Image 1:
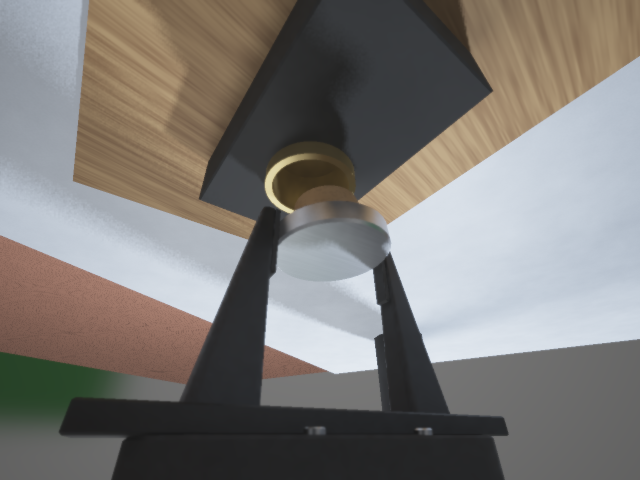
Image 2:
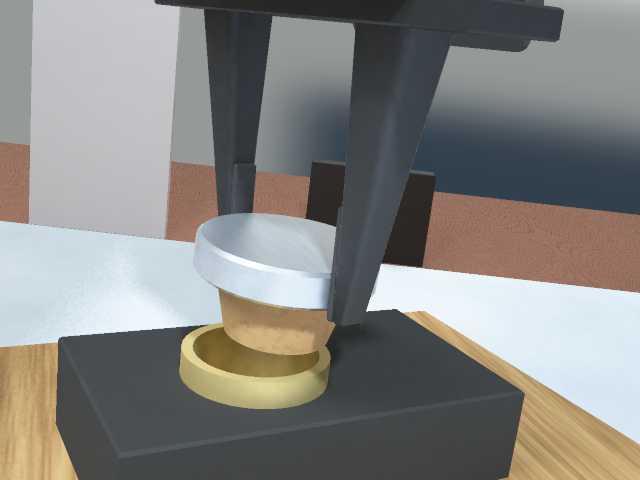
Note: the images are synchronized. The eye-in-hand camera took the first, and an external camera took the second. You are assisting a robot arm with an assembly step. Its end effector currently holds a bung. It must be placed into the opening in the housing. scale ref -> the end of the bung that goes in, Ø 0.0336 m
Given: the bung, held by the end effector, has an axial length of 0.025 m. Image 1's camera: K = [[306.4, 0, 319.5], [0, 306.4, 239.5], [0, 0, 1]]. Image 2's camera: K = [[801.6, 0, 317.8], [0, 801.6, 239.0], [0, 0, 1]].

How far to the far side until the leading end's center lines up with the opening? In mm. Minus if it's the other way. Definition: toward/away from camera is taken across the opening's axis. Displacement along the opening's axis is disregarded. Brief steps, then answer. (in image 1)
Image 1: leading end at x=326, y=207, opening at x=310, y=188
Image 2: leading end at x=275, y=331, opening at x=256, y=349
Let g be the gap along the axis, d the offset away from image 1's camera, and s the offset to the right in image 1
s ≈ 6.6 mm
In image 1 it looks 8.0 mm out along the axis: 0.73 g + 0.68 d - 0.02 s = 8.0
In image 2 it looks 5.1 mm out along the axis: 0.92 g - 0.35 d - 0.18 s = 5.1
Solving: g = 8.1 mm, d = 3.3 mm
Answer: -3.3
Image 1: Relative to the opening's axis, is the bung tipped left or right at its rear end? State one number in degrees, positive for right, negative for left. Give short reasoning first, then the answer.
Leading end at x=326, y=207
20 mm back along its center line: x=330, y=245
If it were straight, that would be at x=327, y=245
The difference has a component of 2.9 px right
At about 2.47 px/mm, that's 2.9 / 2.47 = 1.2 mm
Its rear end leans asin(1.2 / 20) = 3° that way, so its leading end points left
Answer: 3
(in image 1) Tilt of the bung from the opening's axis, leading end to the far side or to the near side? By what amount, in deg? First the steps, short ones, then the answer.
Leading end at x=326, y=207
20 mm back along its center line: x=330, y=245
If it were straight, that would be at x=327, y=245
The difference has a component of 0.1 px to the far side
At about 1.33 px/mm, that's 0.1 / 1.33 = 0.1 mm
Its rear end leans asin(0.1 / 20) = 0° that way
Answer: 0°
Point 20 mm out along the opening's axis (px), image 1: x=311, y=225
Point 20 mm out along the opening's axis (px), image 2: x=263, y=279
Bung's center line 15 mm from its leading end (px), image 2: x=284, y=277
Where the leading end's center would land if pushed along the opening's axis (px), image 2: x=272, y=359
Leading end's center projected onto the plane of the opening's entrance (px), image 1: x=325, y=193
